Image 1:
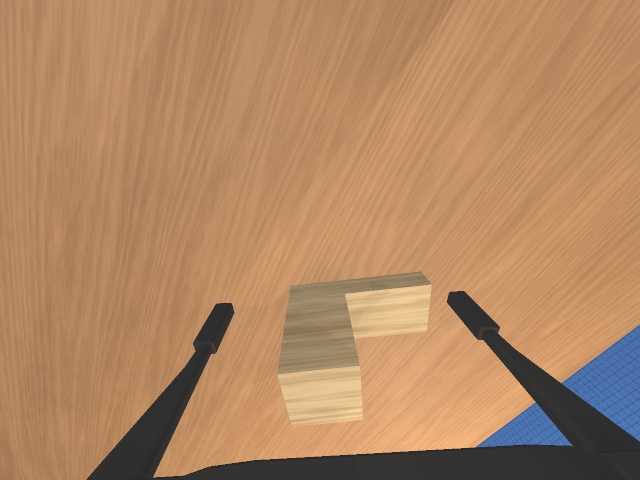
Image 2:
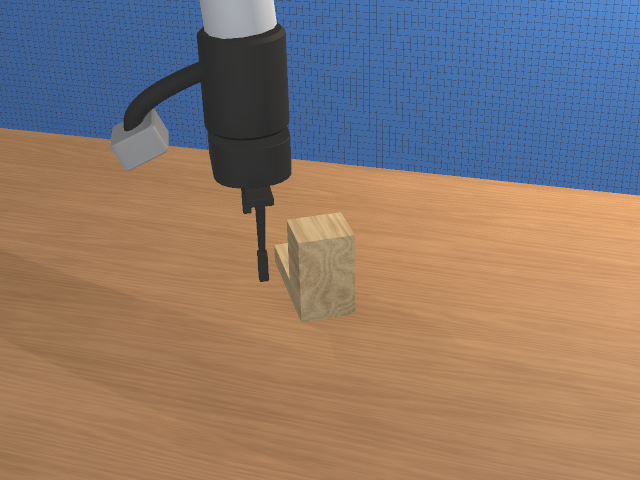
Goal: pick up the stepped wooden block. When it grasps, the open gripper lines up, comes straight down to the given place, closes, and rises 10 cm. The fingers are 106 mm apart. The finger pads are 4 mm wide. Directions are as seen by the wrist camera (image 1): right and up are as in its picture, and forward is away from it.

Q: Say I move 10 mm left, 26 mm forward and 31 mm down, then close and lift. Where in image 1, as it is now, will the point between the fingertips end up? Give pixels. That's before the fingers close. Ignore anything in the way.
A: (320, 341)

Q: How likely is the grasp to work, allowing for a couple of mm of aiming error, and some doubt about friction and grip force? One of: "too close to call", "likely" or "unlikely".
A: likely

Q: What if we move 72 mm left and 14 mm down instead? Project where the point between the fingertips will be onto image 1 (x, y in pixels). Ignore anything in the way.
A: (195, 331)

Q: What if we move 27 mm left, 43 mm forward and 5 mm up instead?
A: (295, 277)

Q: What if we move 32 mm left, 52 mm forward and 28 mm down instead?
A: (289, 321)

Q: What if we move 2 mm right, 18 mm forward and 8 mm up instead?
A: (341, 279)

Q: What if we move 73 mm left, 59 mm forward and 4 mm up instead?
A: (237, 276)

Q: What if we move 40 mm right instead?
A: (422, 302)

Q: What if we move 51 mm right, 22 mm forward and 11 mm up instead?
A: (424, 272)

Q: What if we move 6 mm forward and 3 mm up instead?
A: (339, 294)
